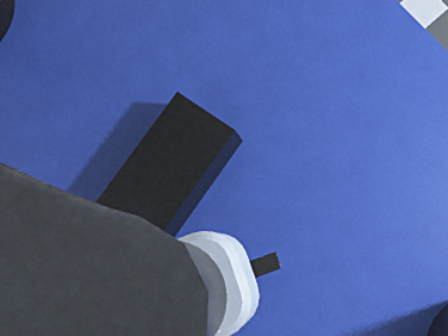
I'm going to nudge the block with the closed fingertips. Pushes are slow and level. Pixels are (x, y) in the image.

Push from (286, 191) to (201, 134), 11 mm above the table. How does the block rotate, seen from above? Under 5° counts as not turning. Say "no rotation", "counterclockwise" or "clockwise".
counterclockwise
